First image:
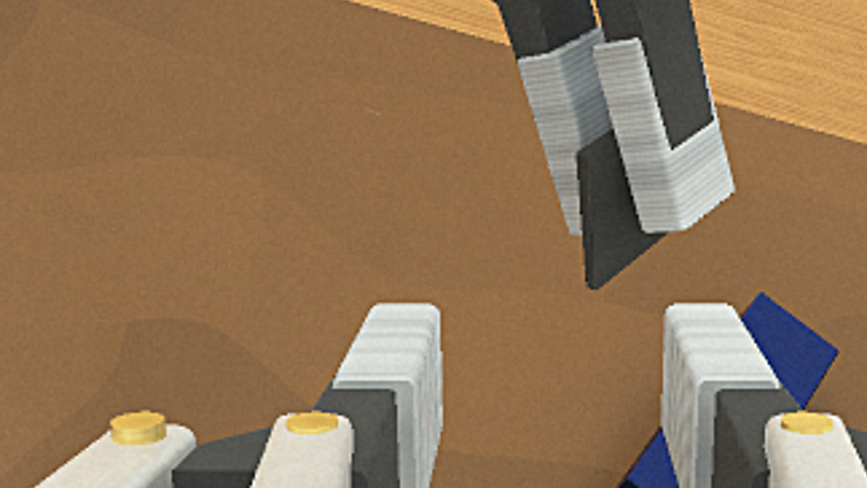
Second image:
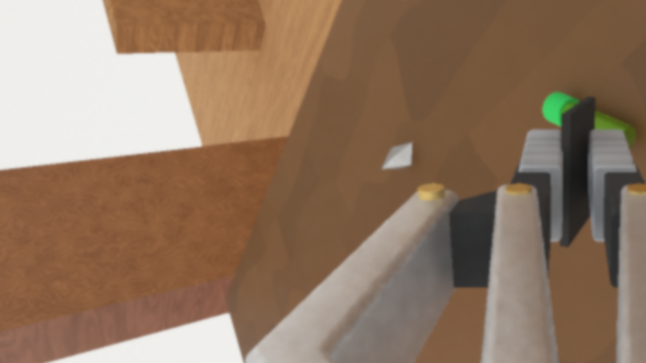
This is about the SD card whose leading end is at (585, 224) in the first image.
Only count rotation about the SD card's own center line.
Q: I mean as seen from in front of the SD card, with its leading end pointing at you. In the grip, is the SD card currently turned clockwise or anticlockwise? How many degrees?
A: clockwise, 16 deg
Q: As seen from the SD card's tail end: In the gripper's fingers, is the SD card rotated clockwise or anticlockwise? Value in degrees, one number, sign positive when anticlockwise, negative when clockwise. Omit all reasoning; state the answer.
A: 16
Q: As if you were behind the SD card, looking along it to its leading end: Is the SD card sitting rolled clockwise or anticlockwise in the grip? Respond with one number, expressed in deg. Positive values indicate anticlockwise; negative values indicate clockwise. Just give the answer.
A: 16
